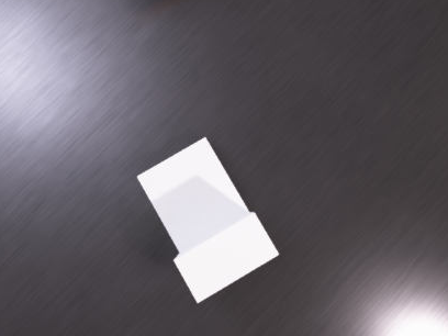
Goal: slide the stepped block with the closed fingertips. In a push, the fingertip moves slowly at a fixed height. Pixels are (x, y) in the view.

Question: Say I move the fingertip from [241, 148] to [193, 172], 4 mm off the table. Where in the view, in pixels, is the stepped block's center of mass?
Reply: [213, 231]

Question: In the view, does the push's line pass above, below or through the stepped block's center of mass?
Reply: Above it

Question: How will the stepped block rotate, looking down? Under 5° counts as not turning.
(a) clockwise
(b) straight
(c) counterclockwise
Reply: c
